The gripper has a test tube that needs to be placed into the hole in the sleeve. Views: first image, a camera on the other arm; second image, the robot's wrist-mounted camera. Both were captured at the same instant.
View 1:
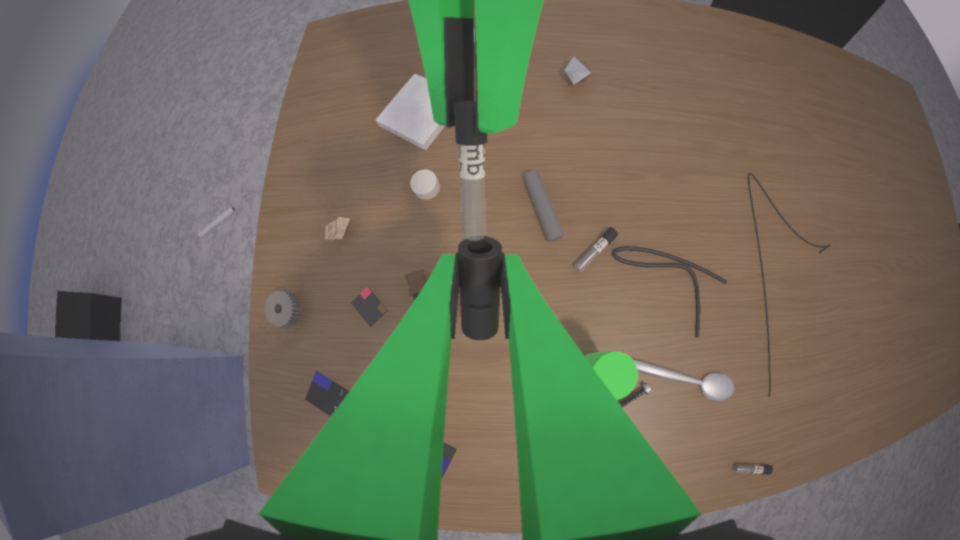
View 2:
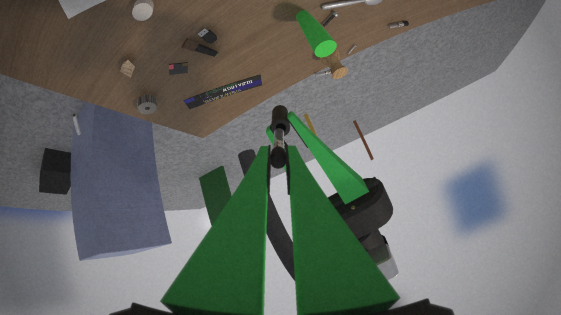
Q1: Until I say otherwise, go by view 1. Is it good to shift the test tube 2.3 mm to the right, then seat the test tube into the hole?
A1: Yes. It's already straight, so go ahead.
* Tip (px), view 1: (474, 235)
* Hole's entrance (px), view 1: (480, 246)
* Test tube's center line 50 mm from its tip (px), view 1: (470, 109)
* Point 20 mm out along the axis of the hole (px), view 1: (480, 202)
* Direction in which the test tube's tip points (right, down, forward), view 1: [0.02, 0.81, 0.58]
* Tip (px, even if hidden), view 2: (279, 132)
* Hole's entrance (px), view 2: (280, 128)
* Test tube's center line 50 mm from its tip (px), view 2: (278, 160)
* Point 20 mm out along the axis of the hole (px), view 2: (281, 137)
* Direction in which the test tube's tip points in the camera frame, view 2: [0.01, -0.51, 0.86]
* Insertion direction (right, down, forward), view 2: [-0.01, -0.51, 0.86]
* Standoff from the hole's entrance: 5.5 mm
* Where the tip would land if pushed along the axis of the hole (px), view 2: (278, 129)
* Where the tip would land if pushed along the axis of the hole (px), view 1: (474, 247)
